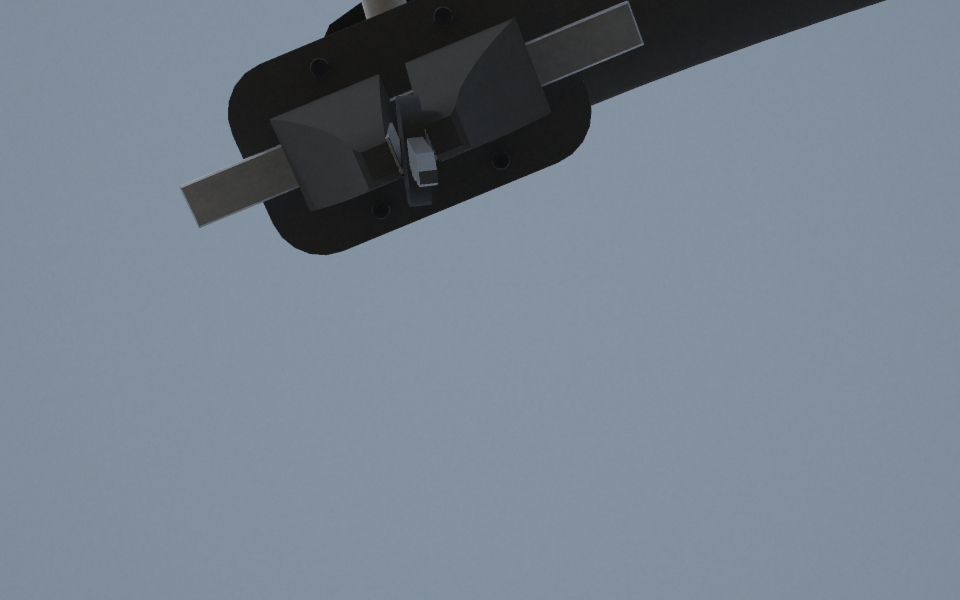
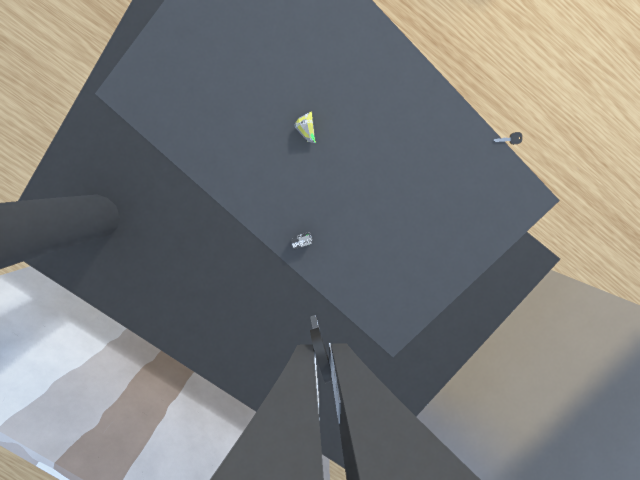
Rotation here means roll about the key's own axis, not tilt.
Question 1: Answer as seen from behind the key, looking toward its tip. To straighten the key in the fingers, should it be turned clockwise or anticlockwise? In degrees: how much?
16.4° clockwise

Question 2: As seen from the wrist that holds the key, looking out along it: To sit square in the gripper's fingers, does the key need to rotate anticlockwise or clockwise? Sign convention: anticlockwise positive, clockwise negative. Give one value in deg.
-16.4

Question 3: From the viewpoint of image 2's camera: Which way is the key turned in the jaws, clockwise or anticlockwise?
Anticlockwise
